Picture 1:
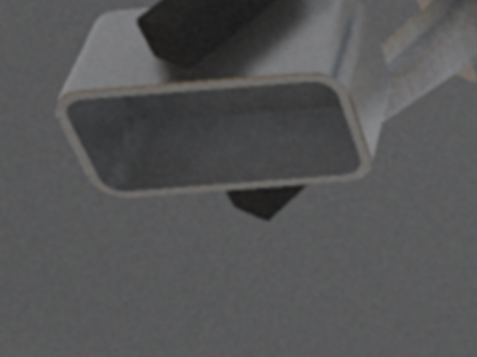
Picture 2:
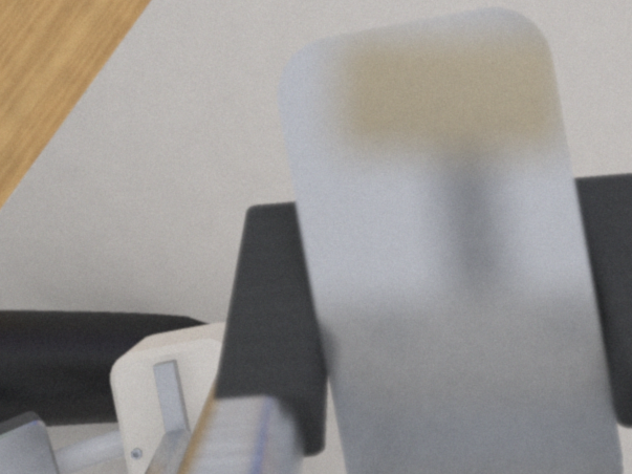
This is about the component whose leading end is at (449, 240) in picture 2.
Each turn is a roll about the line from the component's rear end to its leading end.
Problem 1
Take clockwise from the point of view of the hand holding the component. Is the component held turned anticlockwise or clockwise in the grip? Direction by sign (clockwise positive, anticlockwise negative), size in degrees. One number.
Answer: -5.5
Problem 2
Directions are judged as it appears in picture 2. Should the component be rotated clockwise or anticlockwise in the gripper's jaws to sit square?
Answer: clockwise
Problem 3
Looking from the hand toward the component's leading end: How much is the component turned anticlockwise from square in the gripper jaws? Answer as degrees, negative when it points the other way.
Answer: 5.5
